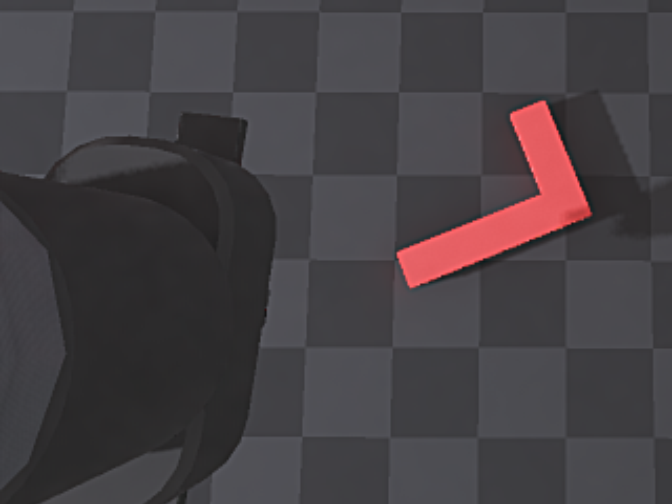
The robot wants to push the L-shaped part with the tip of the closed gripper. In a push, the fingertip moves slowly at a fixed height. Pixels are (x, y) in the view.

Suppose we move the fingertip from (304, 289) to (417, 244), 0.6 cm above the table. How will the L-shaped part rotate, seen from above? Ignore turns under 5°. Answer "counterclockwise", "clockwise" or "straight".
straight

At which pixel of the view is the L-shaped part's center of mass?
(510, 207)

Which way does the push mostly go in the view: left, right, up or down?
right
